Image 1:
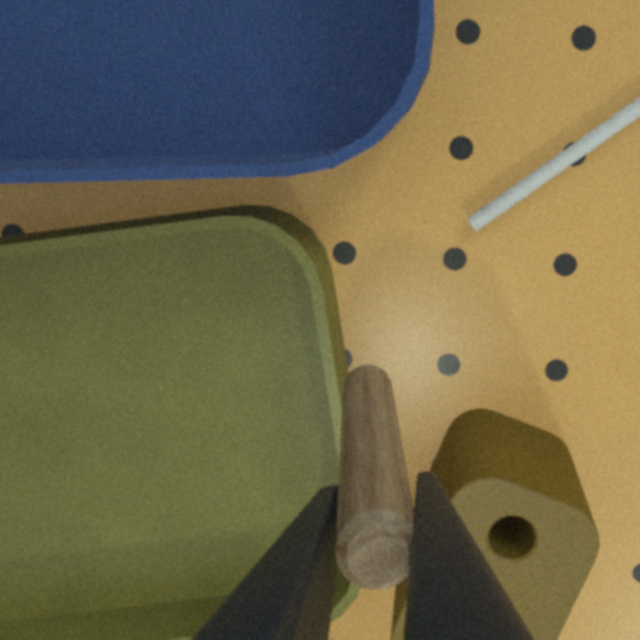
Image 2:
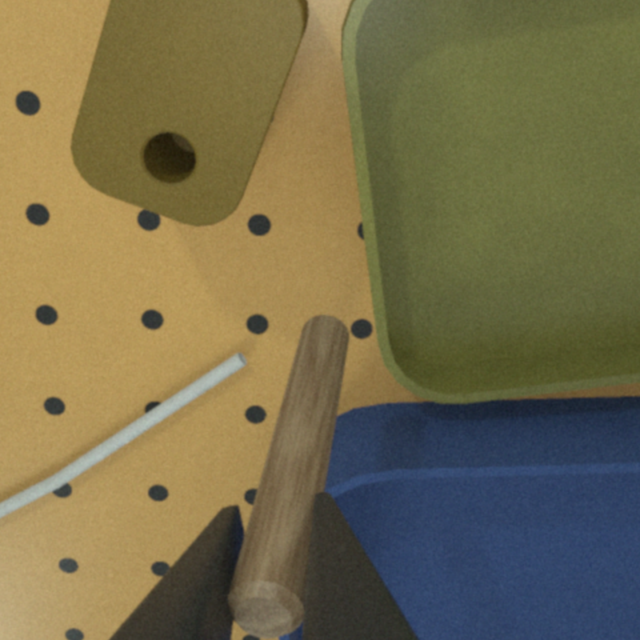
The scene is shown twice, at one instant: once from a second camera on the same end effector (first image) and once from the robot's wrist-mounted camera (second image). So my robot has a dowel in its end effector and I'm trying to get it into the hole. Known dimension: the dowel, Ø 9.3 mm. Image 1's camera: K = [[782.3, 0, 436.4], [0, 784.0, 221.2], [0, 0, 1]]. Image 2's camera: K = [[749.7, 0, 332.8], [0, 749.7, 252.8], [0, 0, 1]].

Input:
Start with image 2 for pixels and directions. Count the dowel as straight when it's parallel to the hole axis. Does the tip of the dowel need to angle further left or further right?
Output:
Further left
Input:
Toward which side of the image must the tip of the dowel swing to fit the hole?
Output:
Left
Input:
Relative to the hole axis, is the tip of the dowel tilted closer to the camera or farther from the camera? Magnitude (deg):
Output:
6.7° closer
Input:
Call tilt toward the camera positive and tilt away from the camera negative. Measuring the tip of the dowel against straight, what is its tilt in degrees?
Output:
+6.7°
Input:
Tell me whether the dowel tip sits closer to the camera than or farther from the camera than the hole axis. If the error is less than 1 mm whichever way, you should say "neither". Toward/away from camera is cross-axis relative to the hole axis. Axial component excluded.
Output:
farther
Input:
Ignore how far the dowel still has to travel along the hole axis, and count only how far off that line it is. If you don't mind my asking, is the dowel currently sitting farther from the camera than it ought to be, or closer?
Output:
farther
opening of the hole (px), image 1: (512, 538)
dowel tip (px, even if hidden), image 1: (367, 386)
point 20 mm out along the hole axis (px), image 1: (522, 603)
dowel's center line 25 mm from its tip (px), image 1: (370, 432)
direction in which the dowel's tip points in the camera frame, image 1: [-0.11, -0.08, 0.99]
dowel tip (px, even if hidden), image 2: (326, 332)
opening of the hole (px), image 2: (169, 158)
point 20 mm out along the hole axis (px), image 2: (143, 188)
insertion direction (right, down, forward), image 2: [-0.01, -0.35, 0.94]
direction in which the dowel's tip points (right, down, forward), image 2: [0.11, -0.43, 0.90]
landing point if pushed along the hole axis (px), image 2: (326, 324)
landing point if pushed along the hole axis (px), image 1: (369, 380)
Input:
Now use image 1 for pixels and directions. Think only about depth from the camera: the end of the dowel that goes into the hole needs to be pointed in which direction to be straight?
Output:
Toward the camera
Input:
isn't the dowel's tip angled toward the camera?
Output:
no
